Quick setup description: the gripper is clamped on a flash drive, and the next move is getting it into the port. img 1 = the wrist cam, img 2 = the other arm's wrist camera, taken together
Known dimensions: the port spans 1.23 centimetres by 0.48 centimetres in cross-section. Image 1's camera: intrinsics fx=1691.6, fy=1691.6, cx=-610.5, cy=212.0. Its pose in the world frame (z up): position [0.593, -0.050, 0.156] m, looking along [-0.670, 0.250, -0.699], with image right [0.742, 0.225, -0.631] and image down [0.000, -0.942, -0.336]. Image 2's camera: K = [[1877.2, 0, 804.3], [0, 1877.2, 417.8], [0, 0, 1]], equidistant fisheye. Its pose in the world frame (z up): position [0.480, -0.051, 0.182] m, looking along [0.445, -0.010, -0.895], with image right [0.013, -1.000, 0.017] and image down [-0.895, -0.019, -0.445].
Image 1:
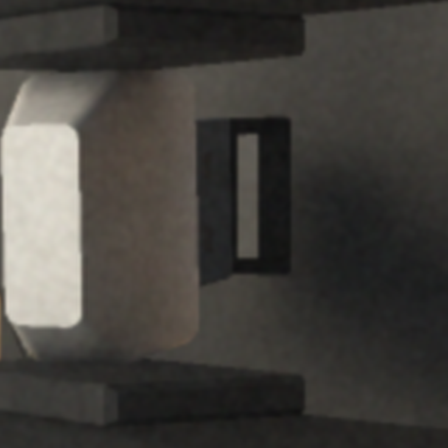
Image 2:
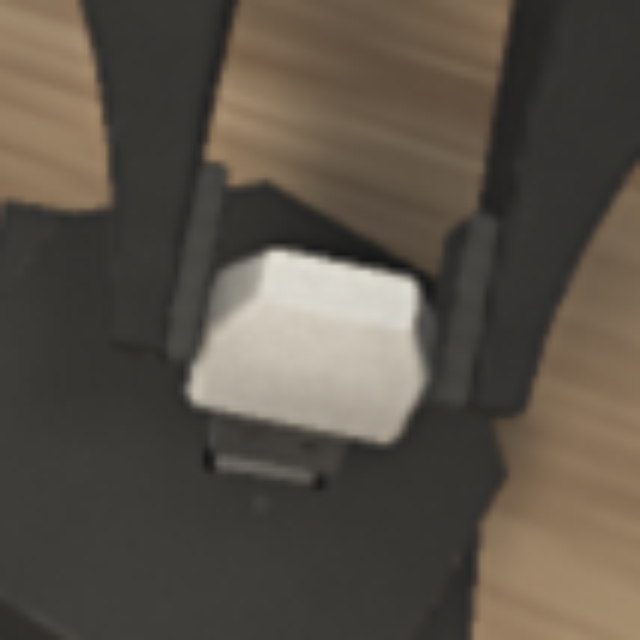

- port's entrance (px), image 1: x=257, y=196
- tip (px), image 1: x=199, y=198
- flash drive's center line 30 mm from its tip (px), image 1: x=46, y=224
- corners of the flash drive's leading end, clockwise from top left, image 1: x=166, y=119, x=230, y=116, x=233, y=278, x=169, y=276
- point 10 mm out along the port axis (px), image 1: x=217, y=195
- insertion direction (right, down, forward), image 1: [0.67, 0.00, 0.74]
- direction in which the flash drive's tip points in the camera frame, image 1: [0.67, -0.06, 0.74]
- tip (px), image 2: x=274, y=443
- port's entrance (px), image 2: x=266, y=457
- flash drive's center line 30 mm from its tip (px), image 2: x=337, y=295
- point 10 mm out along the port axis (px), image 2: x=277, y=414
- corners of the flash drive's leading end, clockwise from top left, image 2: x=215, y=409, x=339, y=434, x=333, y=477, x=208, y=453
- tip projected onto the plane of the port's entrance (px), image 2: x=266, y=476
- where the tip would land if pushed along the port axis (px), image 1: x=230, y=198
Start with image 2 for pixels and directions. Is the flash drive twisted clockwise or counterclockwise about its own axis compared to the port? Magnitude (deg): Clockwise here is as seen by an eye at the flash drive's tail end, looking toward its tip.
0°
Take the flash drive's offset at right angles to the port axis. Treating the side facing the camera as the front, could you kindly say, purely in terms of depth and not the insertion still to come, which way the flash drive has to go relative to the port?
Toward the back
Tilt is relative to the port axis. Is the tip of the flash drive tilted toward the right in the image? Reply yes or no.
no
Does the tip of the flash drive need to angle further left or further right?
Further right
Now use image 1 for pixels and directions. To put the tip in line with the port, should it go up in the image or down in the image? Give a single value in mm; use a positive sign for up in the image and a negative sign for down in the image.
0
